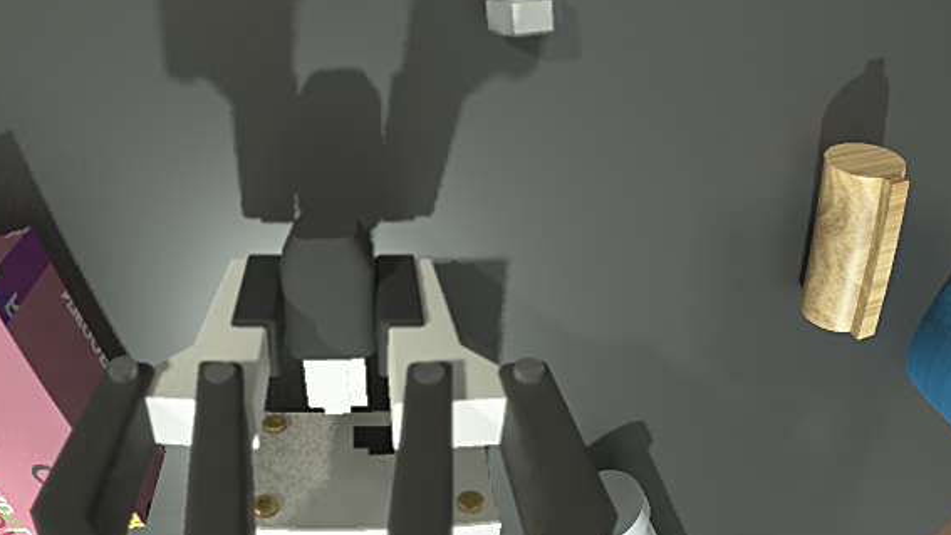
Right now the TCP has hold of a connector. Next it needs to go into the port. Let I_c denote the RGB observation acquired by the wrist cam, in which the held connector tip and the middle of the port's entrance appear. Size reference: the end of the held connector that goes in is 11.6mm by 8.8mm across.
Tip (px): x=338, y=396
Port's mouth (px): x=380, y=436
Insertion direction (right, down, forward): [-0.01, 0.95, 0.31]
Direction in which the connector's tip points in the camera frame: [0.03, 0.95, 0.31]
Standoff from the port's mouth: 16 mm
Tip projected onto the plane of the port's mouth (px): x=340, y=449

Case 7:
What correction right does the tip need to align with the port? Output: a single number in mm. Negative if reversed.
9

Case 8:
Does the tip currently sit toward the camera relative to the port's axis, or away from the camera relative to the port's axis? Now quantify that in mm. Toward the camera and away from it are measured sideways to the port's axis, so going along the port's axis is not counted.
Toward, 4 mm

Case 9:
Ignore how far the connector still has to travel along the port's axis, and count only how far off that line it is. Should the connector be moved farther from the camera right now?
Yes

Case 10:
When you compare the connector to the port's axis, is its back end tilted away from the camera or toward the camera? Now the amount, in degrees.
Away, 0.1 degrees

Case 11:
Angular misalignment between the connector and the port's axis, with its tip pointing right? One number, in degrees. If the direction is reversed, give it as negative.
2.2
